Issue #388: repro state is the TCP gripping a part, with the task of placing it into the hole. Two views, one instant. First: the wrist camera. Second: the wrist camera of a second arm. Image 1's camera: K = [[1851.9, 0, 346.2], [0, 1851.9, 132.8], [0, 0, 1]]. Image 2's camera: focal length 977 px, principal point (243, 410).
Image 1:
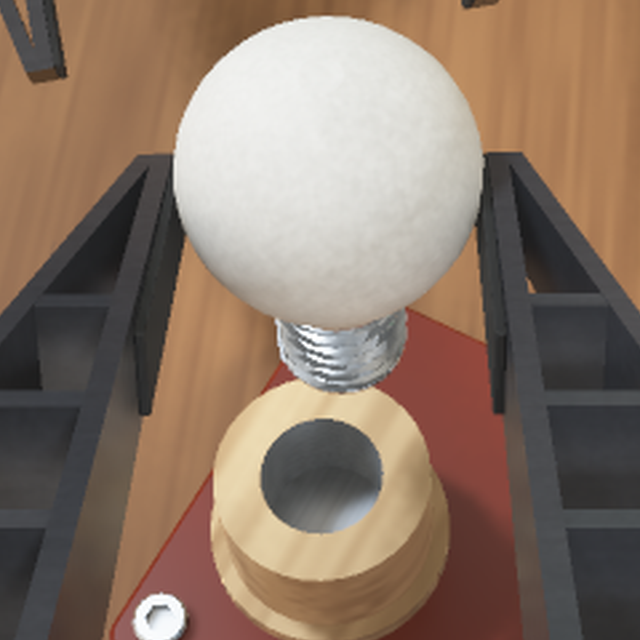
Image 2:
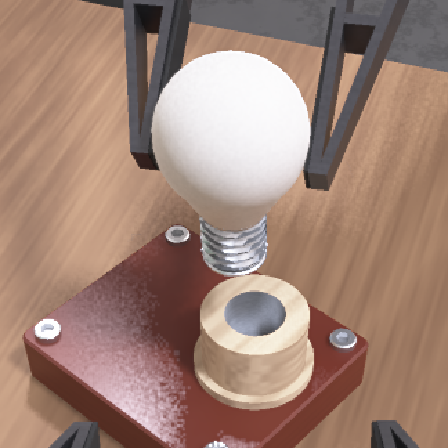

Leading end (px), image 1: (342, 340)
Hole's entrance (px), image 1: (321, 475)
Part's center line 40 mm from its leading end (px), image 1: (323, 116)
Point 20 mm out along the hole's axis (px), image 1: (309, 400)
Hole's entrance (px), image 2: (255, 313)
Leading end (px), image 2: (234, 254)
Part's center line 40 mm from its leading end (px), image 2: (230, 95)
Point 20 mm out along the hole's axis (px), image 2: (257, 249)
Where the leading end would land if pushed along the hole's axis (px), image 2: (234, 327)
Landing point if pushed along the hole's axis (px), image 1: (354, 430)
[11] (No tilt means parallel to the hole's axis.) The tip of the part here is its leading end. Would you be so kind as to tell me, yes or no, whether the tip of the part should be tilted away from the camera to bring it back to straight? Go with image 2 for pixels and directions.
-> No
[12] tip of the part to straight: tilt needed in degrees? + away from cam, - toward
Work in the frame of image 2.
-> -3°
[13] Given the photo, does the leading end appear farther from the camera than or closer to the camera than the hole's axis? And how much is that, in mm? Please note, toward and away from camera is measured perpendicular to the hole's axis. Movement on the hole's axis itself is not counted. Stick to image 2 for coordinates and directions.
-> Closer, 4.7 mm
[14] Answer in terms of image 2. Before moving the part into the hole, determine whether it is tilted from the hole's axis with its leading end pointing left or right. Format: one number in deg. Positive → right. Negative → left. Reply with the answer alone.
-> 1
